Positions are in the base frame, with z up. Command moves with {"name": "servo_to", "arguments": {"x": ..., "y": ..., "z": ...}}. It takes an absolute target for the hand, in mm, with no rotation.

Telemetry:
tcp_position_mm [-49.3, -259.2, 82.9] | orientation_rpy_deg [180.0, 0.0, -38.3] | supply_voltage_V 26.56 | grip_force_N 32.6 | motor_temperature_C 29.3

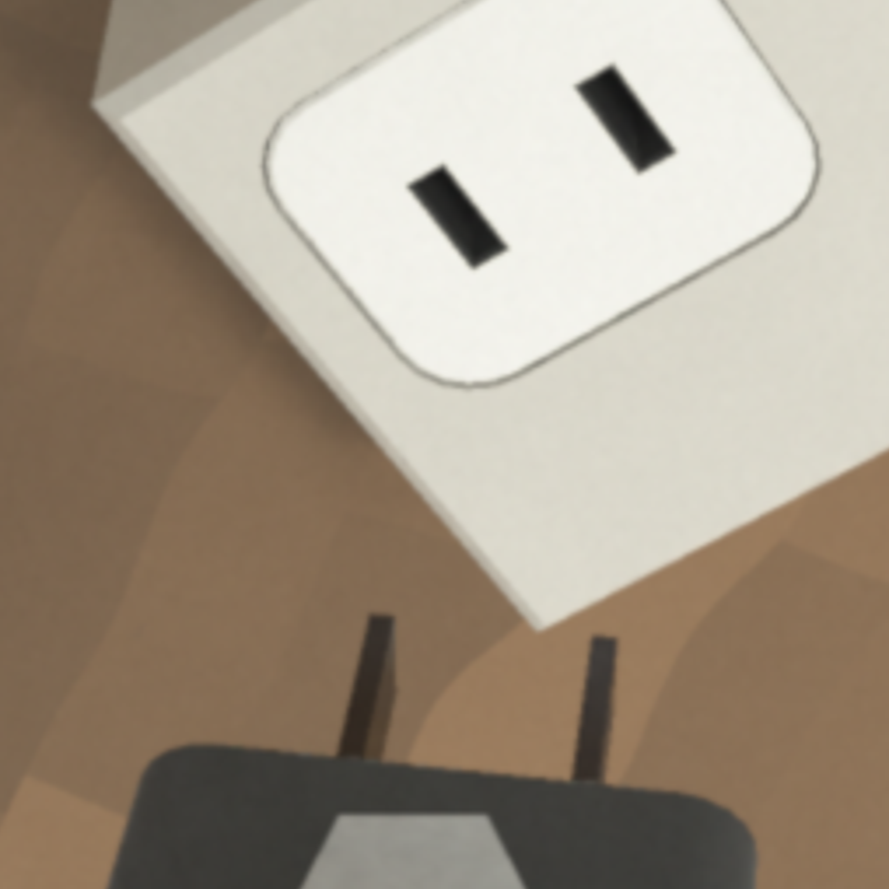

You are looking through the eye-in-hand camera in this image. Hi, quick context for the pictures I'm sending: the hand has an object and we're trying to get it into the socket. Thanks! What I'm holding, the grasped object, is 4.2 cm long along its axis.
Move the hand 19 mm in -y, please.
{"name": "servo_to", "arguments": {"x": -49.3, "y": -278.2, "z": 82.9}}

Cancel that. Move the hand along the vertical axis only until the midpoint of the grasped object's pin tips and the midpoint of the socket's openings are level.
{"name": "servo_to", "arguments": {"x": -49.3, "y": -259.2, "z": 52.1}}
